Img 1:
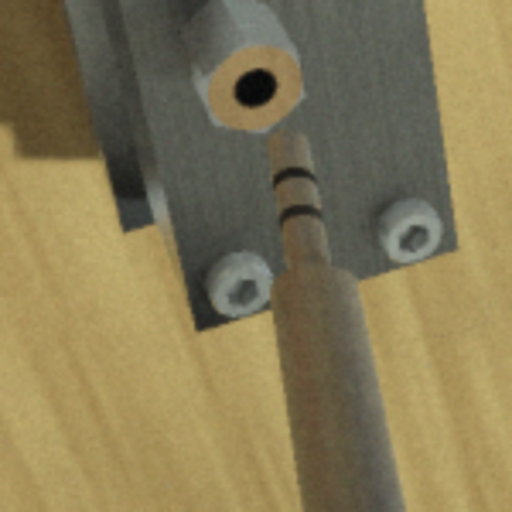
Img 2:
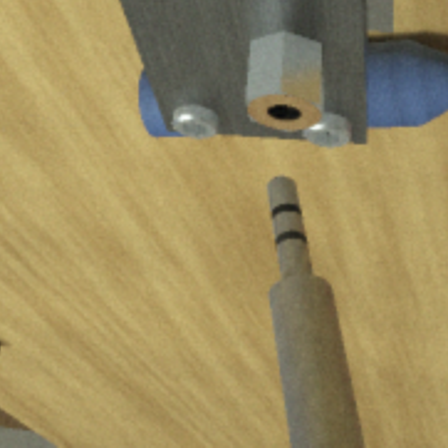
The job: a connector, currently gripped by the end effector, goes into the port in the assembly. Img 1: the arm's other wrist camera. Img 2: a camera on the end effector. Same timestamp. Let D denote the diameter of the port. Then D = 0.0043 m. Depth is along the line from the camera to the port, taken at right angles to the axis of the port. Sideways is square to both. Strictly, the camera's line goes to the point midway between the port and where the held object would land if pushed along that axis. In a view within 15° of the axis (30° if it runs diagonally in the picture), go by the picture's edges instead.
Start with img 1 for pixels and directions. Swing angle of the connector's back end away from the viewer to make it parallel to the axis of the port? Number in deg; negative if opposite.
-10
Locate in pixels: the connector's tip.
(286, 138)
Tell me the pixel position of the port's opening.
(255, 88)
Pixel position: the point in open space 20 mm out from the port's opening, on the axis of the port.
(337, 238)
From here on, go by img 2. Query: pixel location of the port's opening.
(284, 112)
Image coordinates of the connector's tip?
(280, 182)
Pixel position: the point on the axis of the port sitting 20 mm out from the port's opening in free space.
(274, 279)
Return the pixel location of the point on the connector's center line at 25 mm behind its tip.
(319, 400)
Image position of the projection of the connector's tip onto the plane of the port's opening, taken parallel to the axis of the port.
(284, 115)
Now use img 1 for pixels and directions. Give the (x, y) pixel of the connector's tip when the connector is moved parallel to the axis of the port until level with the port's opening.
(254, 80)
